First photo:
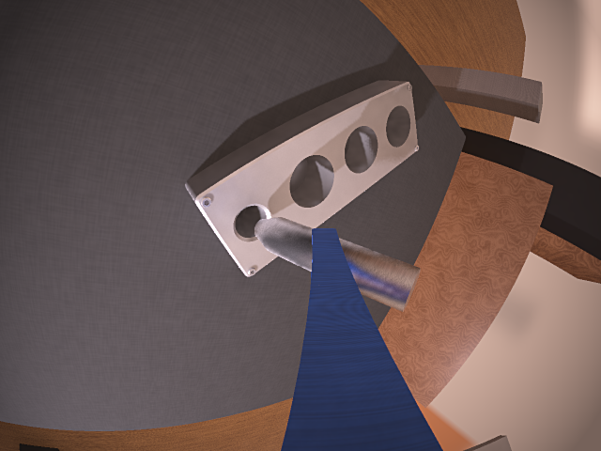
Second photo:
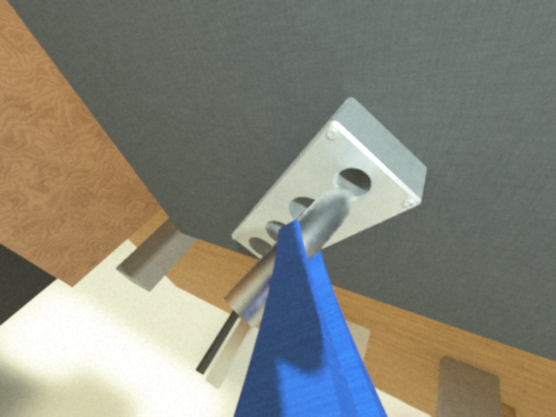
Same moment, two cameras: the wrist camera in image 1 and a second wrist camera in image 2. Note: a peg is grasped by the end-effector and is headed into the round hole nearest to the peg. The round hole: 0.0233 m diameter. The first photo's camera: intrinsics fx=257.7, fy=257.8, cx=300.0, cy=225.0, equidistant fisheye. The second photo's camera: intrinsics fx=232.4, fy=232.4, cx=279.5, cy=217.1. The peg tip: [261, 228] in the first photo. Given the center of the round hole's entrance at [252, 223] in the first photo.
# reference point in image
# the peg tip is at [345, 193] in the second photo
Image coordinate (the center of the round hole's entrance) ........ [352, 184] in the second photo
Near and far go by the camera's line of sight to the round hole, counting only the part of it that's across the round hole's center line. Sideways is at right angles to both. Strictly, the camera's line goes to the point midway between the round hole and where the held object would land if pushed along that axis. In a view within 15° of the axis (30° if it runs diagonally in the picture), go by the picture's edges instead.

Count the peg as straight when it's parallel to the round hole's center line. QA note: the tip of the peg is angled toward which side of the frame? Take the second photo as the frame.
Right
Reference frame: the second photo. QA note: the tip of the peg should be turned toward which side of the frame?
Left
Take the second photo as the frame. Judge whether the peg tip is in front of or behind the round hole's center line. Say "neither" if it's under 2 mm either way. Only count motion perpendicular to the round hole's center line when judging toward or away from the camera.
neither
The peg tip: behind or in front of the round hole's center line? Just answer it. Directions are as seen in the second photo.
Behind
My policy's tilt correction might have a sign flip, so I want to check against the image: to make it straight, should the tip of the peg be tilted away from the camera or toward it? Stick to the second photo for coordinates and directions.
The tip should be tilted away from the camera.
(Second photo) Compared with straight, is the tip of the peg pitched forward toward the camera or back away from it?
The tip is pitched forward toward the camera.
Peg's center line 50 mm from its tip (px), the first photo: [328, 256]
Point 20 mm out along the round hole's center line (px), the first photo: [266, 236]
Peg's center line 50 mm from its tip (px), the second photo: [296, 247]
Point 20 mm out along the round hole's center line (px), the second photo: [343, 203]
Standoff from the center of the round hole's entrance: 8.8 mm
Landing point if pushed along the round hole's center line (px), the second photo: [349, 185]
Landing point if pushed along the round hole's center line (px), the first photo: [255, 222]
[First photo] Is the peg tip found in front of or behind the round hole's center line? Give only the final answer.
Behind
